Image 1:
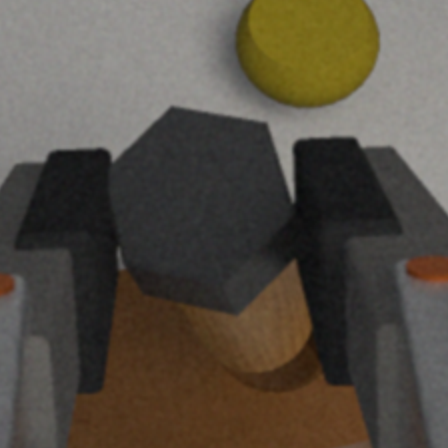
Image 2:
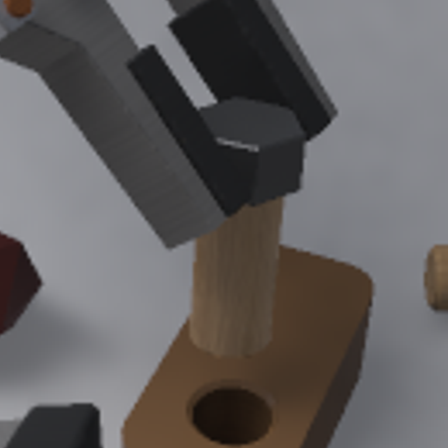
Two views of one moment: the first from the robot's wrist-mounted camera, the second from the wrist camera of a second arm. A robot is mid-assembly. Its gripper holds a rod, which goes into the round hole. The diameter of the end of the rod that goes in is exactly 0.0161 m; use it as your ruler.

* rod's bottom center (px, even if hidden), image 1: [255, 318]
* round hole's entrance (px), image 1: [273, 332]
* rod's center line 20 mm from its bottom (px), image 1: [233, 271]
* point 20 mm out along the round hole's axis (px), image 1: [276, 278]
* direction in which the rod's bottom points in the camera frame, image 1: [0.25, 0.44, 0.86]
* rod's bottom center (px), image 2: [229, 339]
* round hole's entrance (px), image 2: [232, 411]
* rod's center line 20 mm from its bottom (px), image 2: [236, 251]
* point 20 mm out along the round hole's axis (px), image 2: [238, 339]
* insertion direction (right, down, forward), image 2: [-0.03, 0.73, 0.69]
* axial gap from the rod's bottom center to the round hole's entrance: 15.6 mm
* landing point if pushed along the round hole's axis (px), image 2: [224, 394]
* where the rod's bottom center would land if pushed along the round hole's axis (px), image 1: [254, 357]
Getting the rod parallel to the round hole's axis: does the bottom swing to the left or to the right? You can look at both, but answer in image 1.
left
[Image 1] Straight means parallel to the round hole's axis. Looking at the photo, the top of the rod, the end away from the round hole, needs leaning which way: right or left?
right
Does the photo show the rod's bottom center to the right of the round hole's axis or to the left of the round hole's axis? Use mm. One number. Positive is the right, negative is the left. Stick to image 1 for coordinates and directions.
-2.7
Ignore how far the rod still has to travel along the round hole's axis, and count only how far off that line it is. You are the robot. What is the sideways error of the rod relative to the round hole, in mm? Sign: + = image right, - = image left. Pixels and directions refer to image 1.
-2.7 mm
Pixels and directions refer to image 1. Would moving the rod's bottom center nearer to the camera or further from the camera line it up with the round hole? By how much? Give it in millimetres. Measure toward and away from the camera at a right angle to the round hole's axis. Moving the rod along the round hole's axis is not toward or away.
further, 4.2 mm
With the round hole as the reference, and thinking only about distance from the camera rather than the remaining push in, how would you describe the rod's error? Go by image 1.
Closer to the camera than the target
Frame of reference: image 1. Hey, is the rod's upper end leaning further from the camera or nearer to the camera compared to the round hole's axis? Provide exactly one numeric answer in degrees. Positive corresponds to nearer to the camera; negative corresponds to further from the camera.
5
